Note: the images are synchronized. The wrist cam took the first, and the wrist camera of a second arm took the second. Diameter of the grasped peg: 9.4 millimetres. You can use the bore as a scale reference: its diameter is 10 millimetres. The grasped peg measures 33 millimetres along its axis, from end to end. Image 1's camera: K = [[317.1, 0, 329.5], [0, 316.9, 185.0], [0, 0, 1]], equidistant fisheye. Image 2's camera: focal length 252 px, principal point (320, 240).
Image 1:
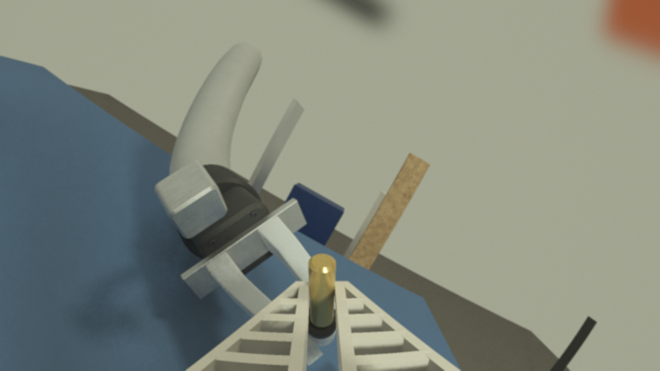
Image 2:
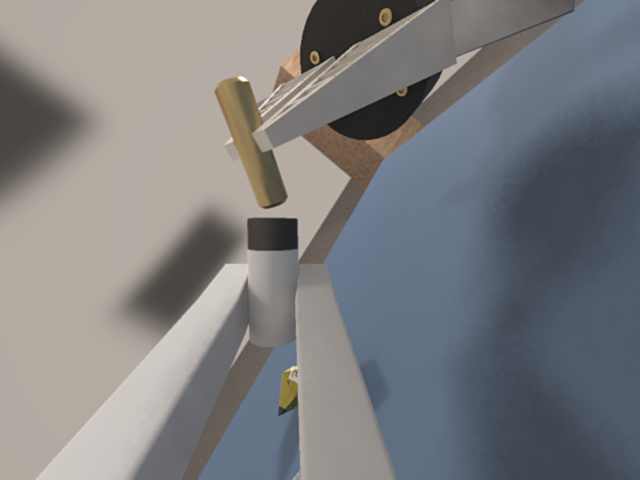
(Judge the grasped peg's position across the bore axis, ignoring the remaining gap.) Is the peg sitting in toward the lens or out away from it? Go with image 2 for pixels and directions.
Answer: out
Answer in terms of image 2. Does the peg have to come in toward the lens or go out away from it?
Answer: in
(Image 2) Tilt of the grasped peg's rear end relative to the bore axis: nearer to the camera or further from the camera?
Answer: Nearer
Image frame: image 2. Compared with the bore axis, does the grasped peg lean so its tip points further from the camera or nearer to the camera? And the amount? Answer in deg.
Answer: Further, 16 degrees
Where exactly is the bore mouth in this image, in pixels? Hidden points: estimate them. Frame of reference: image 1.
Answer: (320, 318)
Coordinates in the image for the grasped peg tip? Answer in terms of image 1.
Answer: (321, 319)
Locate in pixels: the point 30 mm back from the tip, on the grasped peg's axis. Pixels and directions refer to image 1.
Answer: (322, 267)
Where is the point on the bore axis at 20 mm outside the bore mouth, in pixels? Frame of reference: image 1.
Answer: (319, 307)
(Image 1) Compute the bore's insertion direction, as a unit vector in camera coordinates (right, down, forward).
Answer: [-0.02, 0.59, 0.81]
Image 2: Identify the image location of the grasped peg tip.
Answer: (274, 204)
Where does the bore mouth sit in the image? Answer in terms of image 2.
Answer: (273, 218)
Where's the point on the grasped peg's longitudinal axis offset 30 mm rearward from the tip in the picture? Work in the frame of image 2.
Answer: (235, 96)
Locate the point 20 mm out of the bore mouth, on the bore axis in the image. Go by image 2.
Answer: (272, 150)
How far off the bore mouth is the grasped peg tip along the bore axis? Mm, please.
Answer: 4.1 mm
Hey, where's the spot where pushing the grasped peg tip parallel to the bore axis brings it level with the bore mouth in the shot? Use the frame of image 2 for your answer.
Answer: (274, 218)
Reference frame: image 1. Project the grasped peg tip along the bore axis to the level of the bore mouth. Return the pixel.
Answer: (321, 321)
